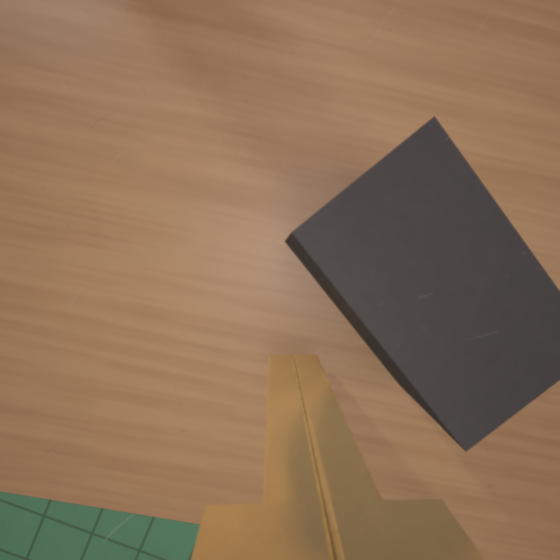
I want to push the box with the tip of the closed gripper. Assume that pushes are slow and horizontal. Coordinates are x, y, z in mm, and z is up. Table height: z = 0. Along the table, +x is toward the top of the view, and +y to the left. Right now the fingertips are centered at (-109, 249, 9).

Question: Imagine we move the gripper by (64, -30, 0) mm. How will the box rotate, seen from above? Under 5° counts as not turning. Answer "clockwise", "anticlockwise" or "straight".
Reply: clockwise
